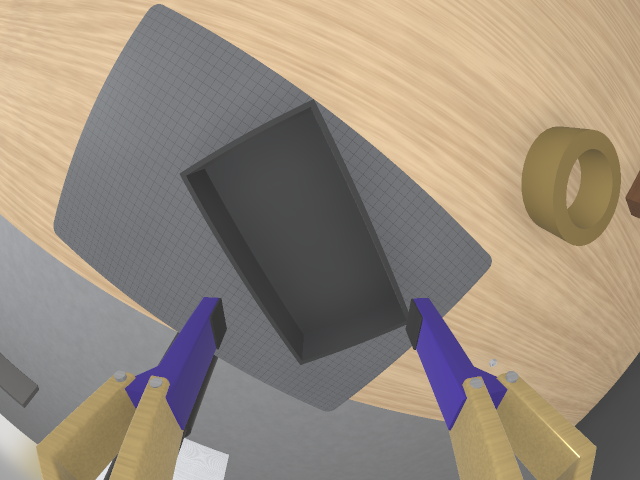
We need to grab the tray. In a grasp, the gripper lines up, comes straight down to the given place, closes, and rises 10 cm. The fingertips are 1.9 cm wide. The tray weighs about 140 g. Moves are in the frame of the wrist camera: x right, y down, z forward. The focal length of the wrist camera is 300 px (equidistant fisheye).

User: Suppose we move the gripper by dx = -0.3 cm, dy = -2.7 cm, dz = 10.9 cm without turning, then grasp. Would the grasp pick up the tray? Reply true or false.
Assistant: false

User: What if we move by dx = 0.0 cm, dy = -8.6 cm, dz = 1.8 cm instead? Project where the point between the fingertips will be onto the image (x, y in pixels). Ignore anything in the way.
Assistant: (316, 148)

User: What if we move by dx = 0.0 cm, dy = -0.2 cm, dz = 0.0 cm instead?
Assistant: (317, 313)
